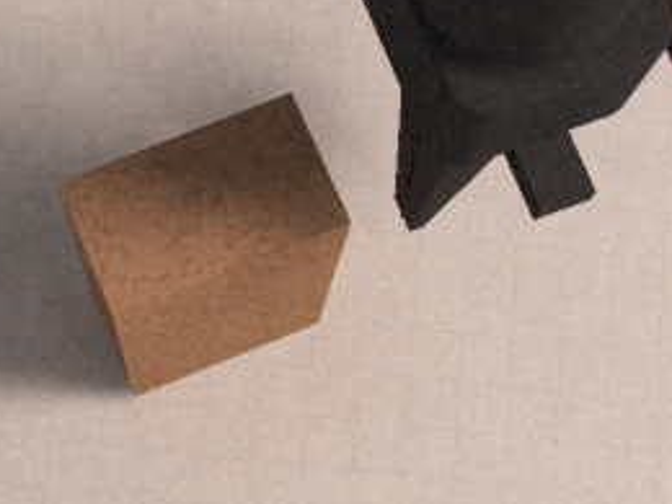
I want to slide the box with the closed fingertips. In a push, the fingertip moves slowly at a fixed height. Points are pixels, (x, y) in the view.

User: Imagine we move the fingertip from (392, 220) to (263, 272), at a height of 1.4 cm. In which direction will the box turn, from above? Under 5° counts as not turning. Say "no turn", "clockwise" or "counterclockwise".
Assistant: no turn
